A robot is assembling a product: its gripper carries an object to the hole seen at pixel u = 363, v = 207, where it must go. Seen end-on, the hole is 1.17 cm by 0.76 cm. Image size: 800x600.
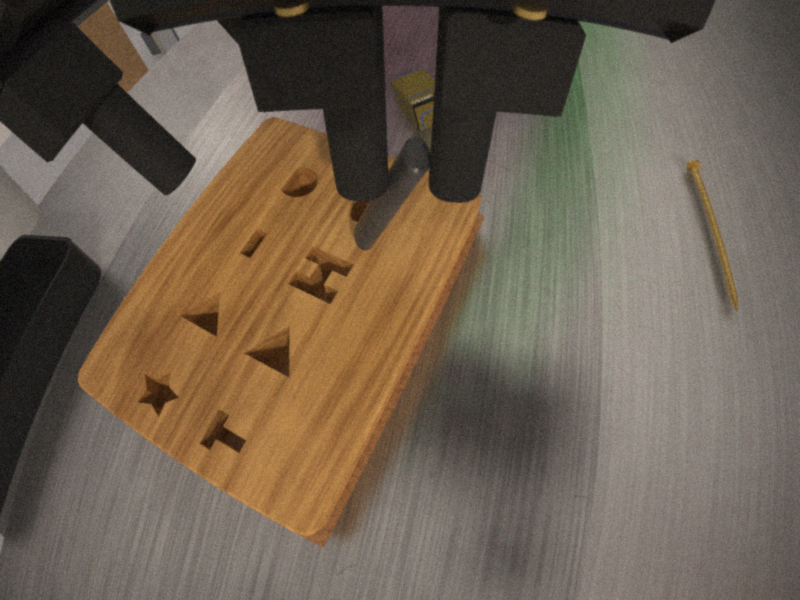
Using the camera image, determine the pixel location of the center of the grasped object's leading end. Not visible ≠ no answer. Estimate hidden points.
(364, 235)
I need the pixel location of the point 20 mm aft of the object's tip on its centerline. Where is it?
(385, 202)
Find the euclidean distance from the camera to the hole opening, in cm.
15.5 cm
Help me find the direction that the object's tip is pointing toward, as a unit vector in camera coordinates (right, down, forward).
[-0.35, 0.33, 0.87]
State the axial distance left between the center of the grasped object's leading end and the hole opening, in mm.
4.9 mm
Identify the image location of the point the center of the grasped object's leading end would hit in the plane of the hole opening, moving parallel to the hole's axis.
(364, 243)
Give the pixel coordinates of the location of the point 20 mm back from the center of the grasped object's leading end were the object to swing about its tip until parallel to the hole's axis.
(363, 196)
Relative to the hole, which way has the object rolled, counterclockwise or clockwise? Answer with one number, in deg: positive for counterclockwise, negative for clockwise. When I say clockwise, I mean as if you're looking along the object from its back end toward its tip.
24
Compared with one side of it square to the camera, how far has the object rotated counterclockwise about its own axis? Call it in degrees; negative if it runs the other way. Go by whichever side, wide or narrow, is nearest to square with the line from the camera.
24
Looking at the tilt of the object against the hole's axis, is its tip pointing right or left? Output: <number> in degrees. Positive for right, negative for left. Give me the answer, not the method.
-18
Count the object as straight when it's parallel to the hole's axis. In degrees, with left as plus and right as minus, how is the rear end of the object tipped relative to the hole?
-18°
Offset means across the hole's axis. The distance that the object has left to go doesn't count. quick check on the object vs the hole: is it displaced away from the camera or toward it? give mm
toward the camera, 14.4 mm
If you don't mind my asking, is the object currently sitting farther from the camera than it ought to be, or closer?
closer
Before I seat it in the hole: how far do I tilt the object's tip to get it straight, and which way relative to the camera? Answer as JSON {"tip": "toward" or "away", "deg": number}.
{"tip": "toward", "deg": 5}
